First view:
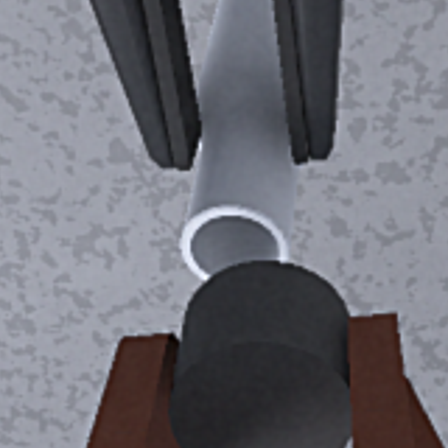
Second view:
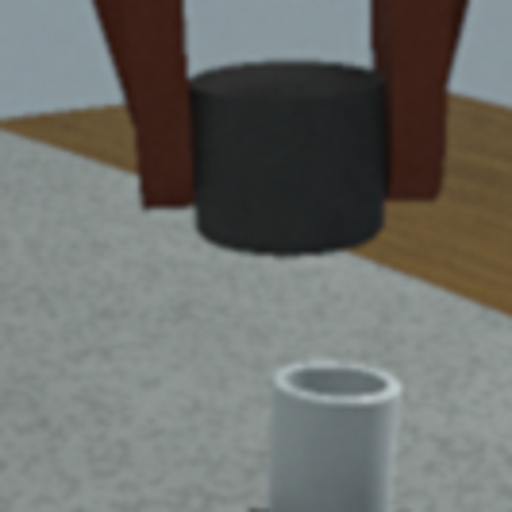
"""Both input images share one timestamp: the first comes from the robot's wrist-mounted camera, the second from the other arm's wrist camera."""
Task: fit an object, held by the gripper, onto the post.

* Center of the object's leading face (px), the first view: (267, 329)
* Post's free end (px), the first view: (235, 250)
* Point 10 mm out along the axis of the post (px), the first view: (225, 309)
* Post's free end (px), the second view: (336, 380)
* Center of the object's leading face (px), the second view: (289, 227)
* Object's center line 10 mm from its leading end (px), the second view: (287, 120)
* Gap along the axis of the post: 15.1 mm
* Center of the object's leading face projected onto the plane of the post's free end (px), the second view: (283, 384)
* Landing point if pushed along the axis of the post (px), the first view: (279, 237)
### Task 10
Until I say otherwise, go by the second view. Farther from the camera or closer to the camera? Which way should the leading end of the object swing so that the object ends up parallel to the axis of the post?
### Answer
Closer
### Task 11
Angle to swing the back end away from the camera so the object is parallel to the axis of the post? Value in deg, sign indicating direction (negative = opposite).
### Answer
7.9
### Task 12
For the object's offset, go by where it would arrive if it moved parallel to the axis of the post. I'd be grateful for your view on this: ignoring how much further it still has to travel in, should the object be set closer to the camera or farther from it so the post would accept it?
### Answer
farther
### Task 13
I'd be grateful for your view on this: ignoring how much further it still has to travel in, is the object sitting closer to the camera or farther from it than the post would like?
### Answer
closer
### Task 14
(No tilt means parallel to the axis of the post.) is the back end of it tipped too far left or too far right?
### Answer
left
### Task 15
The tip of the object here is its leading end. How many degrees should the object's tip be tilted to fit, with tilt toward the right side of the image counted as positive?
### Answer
-3.0°
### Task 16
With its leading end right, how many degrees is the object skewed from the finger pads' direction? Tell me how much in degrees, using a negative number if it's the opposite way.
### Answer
0.0
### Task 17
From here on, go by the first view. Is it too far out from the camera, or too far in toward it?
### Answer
Too far in toward the camera, 2.9 mm.
